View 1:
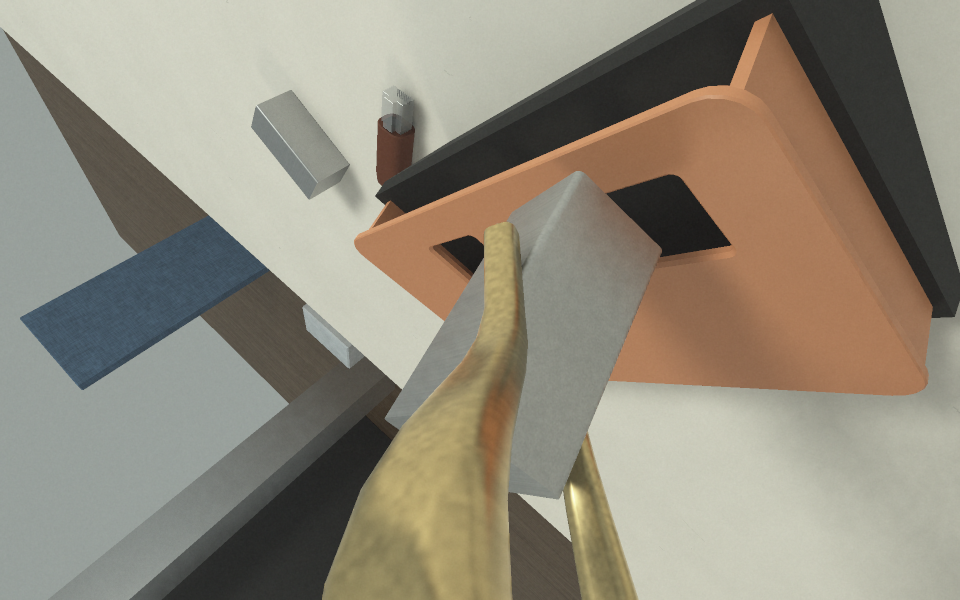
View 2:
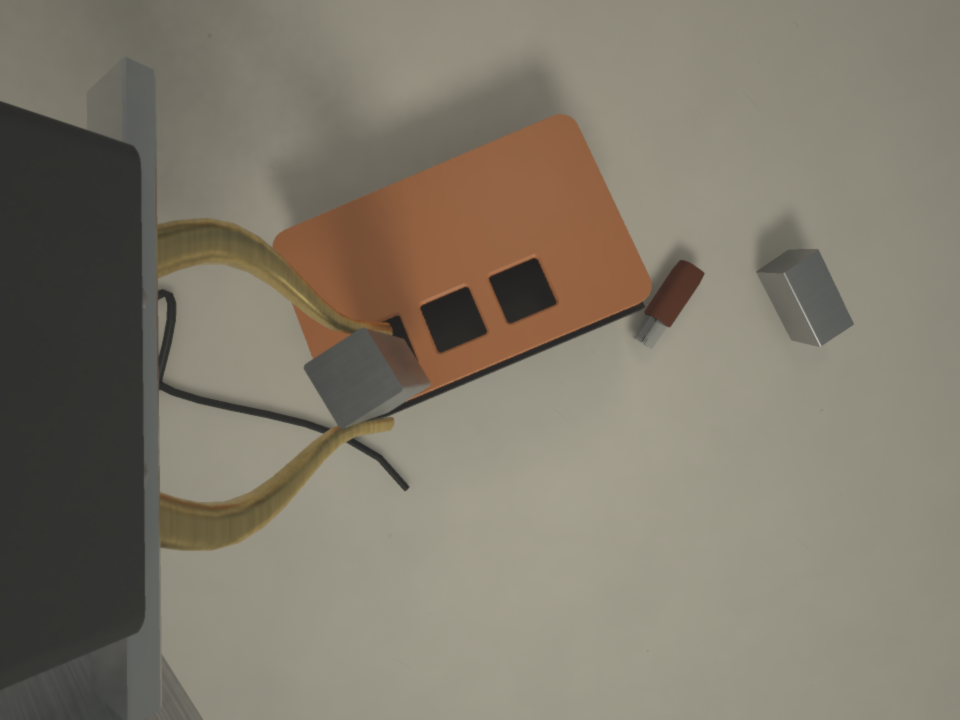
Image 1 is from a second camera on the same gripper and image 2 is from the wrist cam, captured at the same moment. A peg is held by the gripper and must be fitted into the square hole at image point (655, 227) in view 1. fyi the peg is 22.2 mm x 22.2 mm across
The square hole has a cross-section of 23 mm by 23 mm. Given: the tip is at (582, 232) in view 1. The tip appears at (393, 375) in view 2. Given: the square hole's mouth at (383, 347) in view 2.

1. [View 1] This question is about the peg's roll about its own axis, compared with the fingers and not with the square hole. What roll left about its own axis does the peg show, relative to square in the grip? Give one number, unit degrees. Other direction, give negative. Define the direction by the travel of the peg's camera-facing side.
+31
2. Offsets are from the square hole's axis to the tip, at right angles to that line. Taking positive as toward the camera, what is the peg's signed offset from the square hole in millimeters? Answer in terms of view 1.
+7.7 mm
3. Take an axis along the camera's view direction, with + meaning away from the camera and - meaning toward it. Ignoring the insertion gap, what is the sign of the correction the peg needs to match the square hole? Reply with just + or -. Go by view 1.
+
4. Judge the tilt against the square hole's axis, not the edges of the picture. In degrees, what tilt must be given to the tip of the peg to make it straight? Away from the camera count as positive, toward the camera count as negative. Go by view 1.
-4°
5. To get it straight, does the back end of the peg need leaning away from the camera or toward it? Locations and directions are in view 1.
Away from the camera
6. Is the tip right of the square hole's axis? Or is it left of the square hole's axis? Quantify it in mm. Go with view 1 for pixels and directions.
12.8 mm left
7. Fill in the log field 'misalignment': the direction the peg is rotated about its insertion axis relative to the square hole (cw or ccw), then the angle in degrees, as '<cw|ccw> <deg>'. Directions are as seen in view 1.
ccw 9
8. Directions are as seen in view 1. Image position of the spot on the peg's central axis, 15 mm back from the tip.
(551, 291)
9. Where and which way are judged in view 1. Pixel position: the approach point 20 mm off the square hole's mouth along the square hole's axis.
(623, 305)
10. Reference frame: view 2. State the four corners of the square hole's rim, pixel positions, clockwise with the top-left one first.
(349, 333), (398, 313), (418, 362), (368, 383)
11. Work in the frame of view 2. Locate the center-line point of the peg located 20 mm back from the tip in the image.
(379, 376)
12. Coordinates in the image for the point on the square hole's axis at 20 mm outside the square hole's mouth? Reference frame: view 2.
(370, 341)
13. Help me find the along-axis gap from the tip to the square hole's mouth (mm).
13.1
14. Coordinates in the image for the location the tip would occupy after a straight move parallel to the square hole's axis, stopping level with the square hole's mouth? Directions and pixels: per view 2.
(401, 377)
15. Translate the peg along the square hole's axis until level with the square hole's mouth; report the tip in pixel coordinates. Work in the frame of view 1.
(606, 182)
